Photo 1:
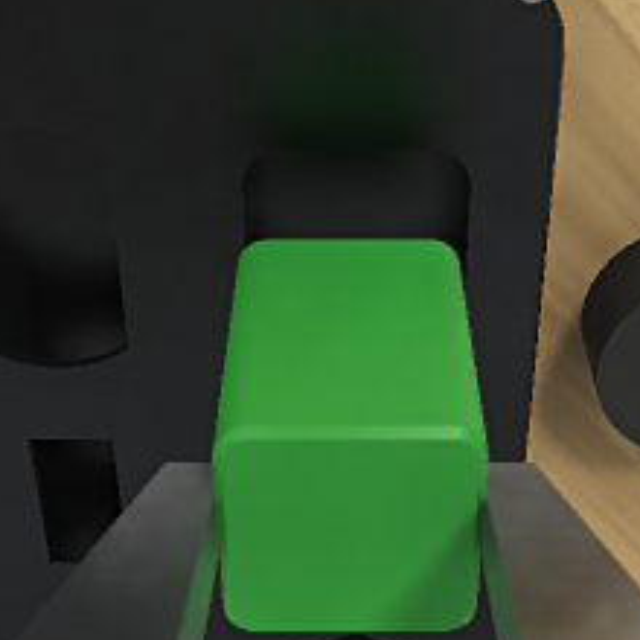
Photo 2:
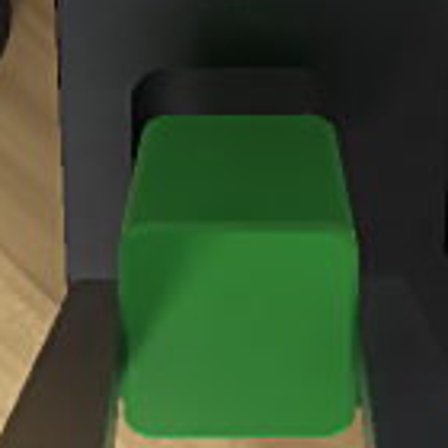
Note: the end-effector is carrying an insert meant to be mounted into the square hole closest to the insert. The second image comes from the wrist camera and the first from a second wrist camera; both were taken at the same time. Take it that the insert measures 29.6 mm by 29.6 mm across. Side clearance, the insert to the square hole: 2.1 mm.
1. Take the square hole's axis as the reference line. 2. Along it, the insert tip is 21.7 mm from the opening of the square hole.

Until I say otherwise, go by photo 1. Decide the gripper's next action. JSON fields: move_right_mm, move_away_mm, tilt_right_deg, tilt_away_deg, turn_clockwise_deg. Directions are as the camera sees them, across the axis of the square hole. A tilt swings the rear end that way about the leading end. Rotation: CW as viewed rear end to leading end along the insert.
{"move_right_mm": 1.1, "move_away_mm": -1.0, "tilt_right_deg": 0, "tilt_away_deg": 0, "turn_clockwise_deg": 0}
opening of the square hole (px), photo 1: (356, 255)
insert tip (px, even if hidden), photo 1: (348, 333)
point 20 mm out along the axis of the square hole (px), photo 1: (356, 321)
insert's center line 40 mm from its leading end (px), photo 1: (350, 510)
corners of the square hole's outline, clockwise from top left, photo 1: (239, 149), (473, 149), (461, 350), (250, 350)
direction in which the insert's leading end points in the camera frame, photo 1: [0.00, -0.59, 0.80]
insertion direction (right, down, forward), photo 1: [0.00, -0.59, 0.80]
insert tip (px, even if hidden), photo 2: (238, 204)
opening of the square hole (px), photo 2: (231, 163)
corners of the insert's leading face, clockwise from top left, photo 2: (147, 119), (329, 118), (327, 286), (151, 287)
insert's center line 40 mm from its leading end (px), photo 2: (238, 317)
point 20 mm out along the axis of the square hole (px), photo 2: (231, 206)
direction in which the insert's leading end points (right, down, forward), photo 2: [0.01, -0.25, 0.97]
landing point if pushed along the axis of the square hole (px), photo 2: (238, 158)
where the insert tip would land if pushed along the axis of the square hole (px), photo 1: (348, 261)

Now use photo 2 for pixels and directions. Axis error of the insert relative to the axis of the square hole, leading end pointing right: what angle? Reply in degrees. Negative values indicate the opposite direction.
0
